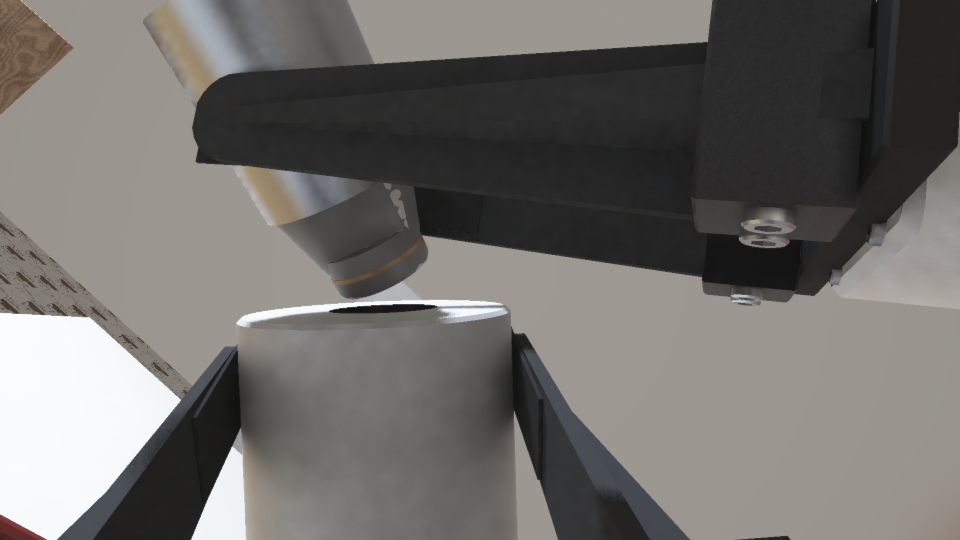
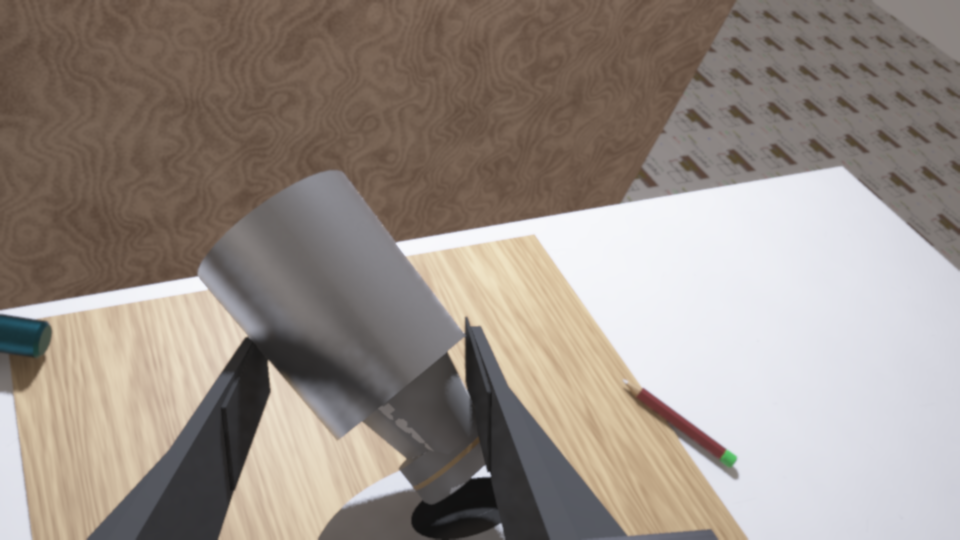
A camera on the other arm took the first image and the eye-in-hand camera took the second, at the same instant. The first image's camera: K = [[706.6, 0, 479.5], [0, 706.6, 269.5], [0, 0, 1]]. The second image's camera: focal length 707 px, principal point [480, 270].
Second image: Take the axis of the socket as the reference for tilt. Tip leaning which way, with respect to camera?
Toward the camera.
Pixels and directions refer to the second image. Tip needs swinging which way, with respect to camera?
Away from the camera.
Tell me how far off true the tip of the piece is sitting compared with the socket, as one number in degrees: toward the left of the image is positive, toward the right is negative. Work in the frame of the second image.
-25°
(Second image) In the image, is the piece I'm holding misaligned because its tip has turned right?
Yes
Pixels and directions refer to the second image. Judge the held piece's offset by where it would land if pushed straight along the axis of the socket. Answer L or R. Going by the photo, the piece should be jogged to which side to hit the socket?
L
